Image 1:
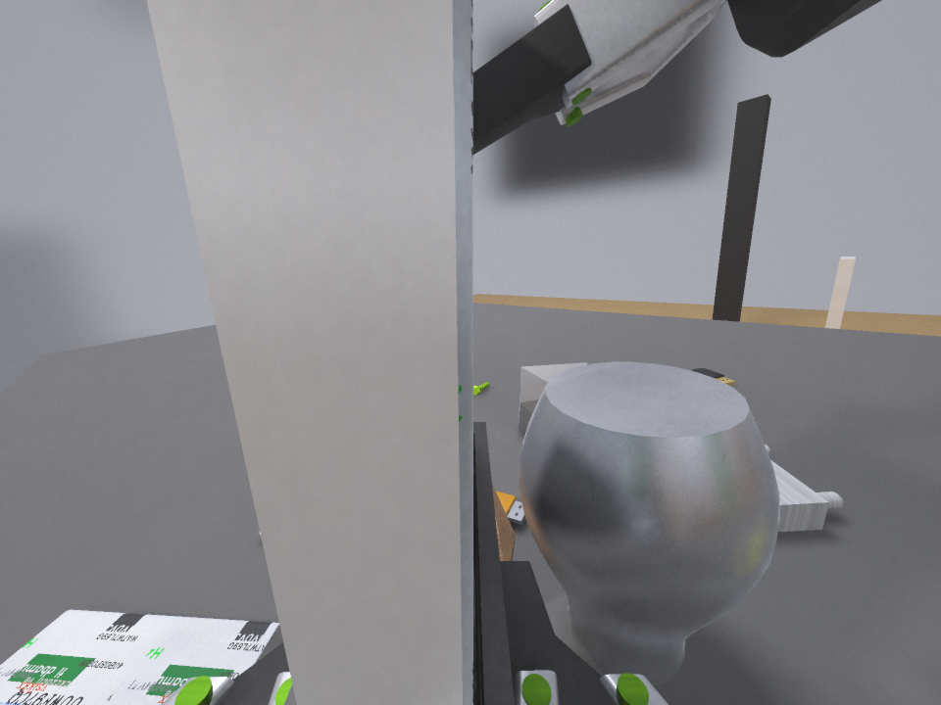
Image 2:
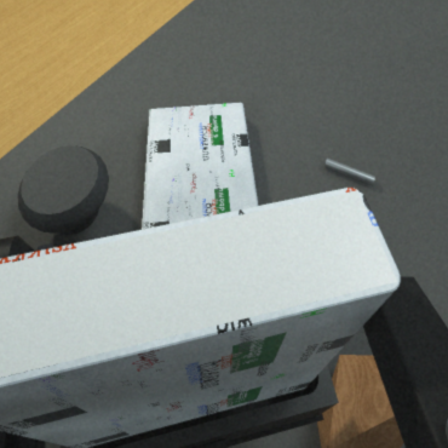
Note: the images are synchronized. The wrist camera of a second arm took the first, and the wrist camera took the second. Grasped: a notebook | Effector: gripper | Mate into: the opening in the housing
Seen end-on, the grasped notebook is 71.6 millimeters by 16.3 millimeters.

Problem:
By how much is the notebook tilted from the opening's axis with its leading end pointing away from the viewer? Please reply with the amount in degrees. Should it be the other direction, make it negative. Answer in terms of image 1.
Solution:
-1
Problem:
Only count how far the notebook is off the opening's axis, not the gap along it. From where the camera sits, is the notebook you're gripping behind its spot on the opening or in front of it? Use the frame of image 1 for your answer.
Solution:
In front
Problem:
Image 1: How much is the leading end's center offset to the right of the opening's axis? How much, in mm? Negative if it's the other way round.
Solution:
0
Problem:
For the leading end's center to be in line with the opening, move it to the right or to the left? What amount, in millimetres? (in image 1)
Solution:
0 mm
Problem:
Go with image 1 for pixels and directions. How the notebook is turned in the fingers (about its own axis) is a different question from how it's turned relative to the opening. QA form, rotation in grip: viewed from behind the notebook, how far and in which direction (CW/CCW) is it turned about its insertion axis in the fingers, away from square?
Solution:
11° CCW
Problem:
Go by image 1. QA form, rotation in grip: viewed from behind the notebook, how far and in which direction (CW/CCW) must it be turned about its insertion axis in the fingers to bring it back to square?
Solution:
11° CW
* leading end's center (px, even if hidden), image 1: (429, 520)
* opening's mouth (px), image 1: (426, 521)
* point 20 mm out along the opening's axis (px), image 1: (423, 433)
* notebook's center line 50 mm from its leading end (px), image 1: (417, 255)
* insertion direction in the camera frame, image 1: [0.00, 0.96, 0.29]
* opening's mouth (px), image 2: (197, 379)
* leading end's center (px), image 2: (192, 382)
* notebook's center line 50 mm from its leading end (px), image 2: (183, 349)
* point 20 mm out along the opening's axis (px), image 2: (194, 368)
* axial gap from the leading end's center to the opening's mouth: 2 mm
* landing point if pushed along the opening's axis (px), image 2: (192, 383)
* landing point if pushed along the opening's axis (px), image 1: (429, 527)
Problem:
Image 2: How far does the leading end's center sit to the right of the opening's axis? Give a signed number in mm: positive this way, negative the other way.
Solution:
-1
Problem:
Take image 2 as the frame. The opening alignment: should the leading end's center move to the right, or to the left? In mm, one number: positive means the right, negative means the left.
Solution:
1
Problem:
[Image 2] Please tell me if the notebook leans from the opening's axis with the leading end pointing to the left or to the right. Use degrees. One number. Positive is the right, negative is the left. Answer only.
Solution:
0
